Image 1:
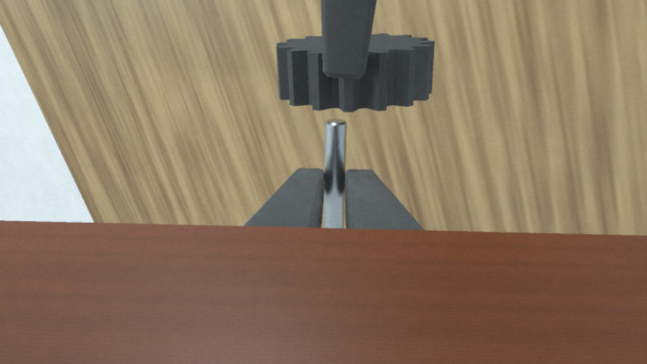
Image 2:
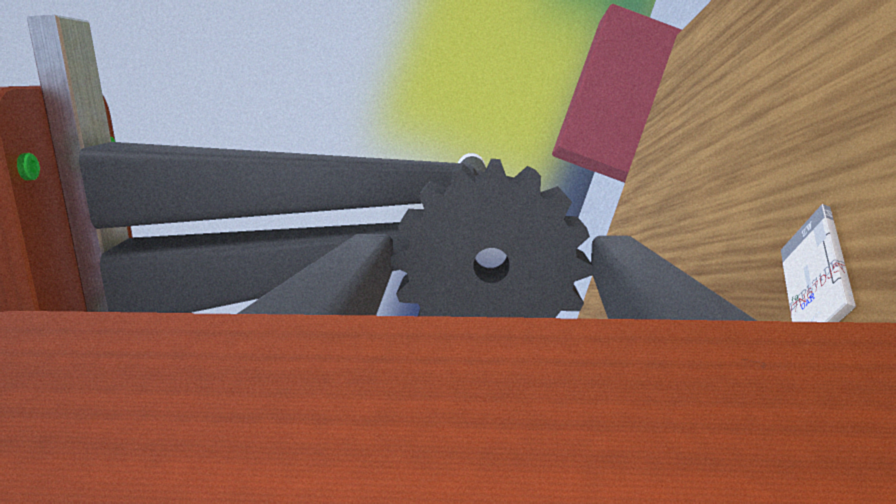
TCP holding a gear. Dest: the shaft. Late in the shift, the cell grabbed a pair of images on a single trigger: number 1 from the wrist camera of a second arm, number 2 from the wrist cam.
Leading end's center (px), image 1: x=354, y=92
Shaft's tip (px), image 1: x=335, y=120
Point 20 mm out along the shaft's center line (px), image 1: x=337, y=32
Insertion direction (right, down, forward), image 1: [-0.01, 0.94, 0.35]
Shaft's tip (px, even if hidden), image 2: x=486, y=222
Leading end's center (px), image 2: x=490, y=251
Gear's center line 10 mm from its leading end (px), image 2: x=491, y=263
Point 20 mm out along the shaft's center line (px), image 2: x=493, y=247
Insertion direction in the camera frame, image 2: [0.00, -0.25, 0.97]
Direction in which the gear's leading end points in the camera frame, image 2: [0.04, -0.22, 0.97]
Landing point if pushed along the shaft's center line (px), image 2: x=488, y=243
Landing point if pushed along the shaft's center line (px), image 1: x=353, y=120

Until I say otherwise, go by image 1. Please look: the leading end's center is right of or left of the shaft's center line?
Right

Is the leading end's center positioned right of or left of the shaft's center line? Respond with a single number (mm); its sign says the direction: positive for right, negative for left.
+4

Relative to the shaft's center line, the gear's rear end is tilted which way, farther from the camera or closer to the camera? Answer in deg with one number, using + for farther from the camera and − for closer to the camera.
-3

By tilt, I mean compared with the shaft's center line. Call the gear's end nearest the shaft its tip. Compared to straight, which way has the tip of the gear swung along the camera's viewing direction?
Away from the camera

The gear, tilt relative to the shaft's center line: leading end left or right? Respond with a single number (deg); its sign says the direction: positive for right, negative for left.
+2

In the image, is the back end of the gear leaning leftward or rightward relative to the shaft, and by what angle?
Leftward, 2°
